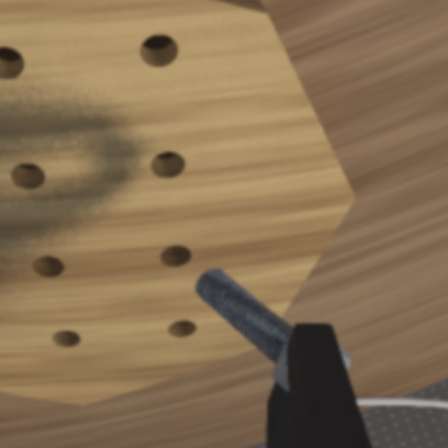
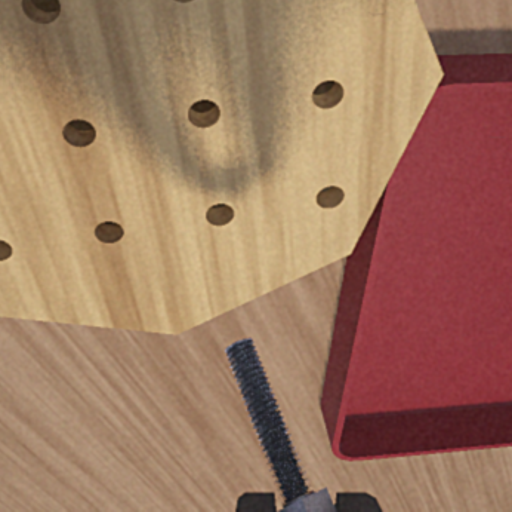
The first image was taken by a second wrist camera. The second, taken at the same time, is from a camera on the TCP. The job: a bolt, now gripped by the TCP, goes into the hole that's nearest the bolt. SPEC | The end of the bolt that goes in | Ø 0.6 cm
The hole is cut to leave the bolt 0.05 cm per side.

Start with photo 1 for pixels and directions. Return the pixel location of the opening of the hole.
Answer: (168, 165)
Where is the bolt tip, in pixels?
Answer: (209, 282)
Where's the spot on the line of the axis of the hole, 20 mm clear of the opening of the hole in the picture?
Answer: (178, 232)
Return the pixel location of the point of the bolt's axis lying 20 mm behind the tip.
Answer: (278, 340)
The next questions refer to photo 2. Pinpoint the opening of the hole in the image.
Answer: (220, 214)
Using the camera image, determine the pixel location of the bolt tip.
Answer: (238, 344)
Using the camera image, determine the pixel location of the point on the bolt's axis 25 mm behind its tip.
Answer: (296, 494)
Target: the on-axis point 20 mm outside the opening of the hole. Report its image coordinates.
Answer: (229, 278)
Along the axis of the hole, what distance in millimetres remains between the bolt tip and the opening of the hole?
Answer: 33 mm
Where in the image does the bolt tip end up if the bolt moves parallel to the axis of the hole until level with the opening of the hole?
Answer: (221, 226)
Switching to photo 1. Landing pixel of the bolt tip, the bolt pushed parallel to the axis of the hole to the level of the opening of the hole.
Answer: (186, 163)
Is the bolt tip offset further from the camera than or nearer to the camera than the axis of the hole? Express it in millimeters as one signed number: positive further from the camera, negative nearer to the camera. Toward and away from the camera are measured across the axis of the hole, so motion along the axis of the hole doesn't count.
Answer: 0
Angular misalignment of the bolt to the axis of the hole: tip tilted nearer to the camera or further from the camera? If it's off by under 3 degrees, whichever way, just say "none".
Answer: Further
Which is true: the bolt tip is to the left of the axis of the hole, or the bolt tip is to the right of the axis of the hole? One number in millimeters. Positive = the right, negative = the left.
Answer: 4
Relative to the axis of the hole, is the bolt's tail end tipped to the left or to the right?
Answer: Right
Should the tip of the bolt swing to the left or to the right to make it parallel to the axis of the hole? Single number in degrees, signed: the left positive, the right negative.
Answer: -24
